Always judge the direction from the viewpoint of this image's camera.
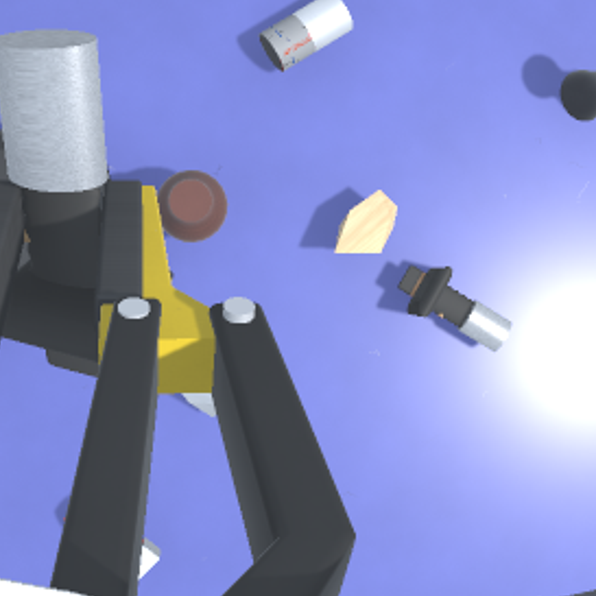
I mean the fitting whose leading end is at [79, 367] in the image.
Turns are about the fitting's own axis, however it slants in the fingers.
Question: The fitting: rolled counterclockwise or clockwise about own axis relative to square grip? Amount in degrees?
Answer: clockwise, 26°
